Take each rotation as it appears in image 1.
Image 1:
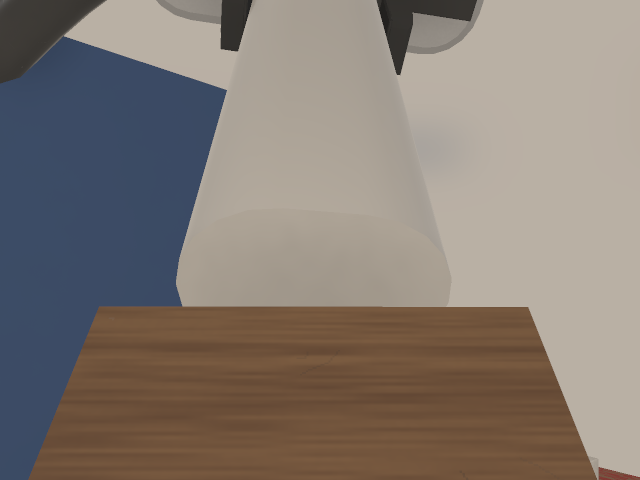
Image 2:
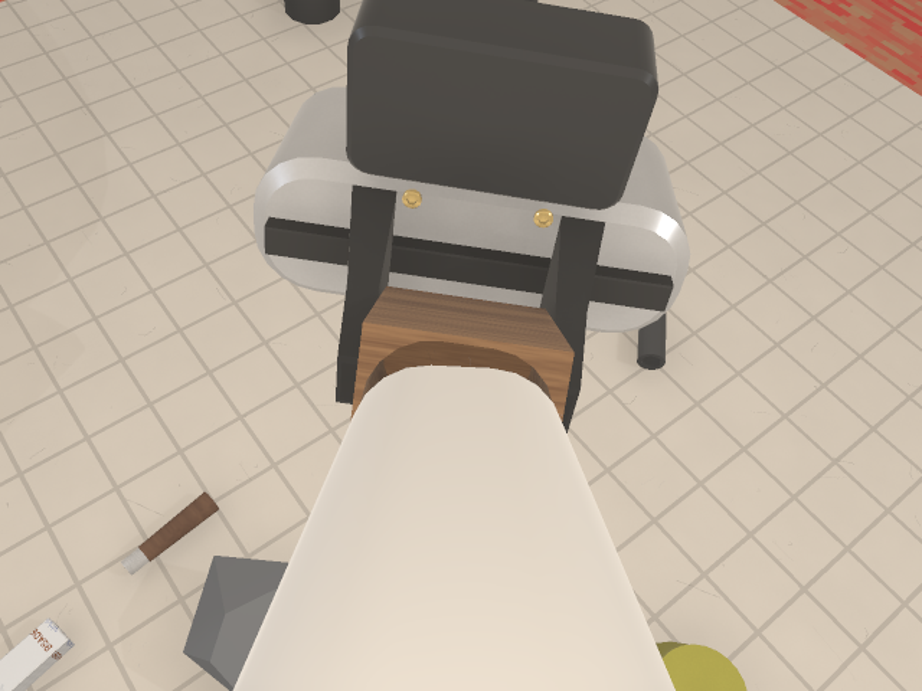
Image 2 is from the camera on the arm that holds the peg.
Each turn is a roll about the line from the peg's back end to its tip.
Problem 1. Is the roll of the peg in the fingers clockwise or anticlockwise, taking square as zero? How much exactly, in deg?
anticlockwise, 3°
